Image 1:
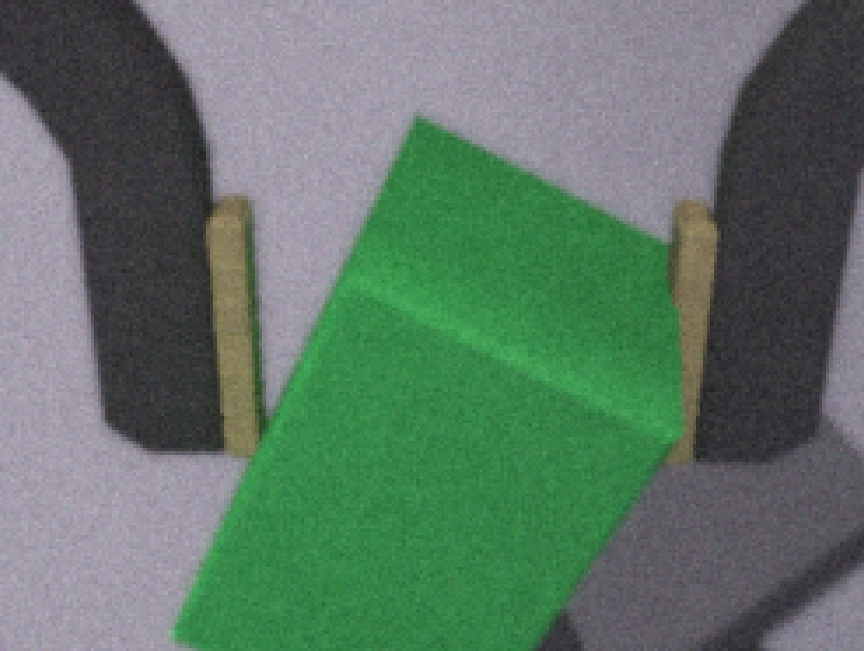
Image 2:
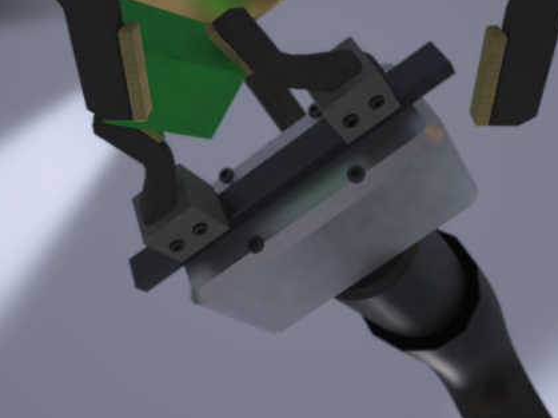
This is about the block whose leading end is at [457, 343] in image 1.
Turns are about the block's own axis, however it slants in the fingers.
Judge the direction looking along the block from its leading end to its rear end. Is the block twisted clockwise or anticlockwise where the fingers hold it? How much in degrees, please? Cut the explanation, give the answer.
25.4 deg anticlockwise

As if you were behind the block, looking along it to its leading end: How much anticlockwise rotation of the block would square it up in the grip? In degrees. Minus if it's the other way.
25.4

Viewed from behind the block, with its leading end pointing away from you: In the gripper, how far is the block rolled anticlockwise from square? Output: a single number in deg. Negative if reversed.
-25.4

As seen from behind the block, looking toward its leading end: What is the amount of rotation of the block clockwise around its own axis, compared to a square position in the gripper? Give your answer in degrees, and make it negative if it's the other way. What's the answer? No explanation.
25.4
